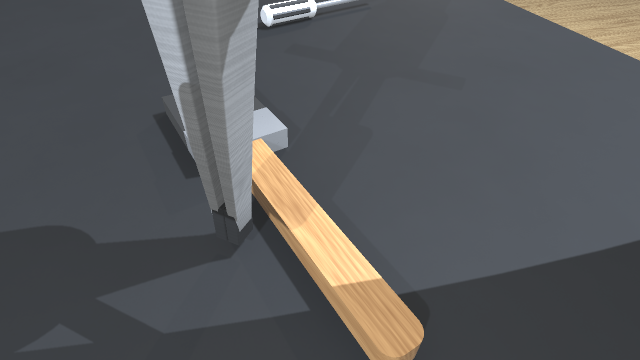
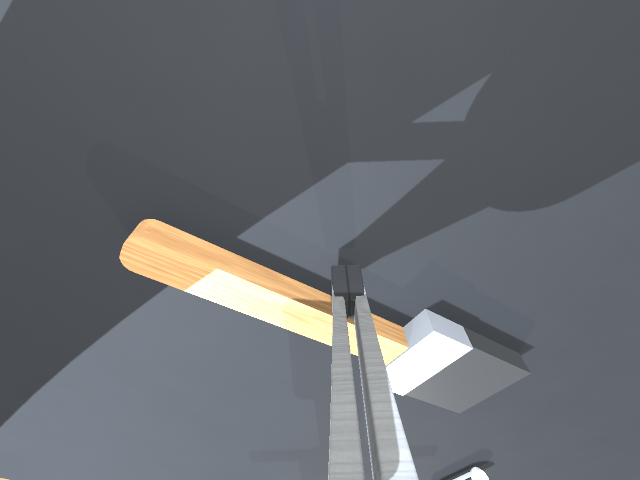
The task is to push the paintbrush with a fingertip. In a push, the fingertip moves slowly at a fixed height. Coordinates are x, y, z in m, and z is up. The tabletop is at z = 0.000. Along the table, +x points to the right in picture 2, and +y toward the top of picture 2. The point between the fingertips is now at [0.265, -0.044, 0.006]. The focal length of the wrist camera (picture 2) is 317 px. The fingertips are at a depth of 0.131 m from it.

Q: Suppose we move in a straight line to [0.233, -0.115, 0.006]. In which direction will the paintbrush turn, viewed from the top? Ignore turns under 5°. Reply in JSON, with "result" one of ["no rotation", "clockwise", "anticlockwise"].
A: {"result": "anticlockwise"}

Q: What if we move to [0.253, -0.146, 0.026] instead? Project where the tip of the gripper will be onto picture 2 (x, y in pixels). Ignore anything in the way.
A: [318, 436]

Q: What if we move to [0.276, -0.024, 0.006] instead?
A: [377, 234]
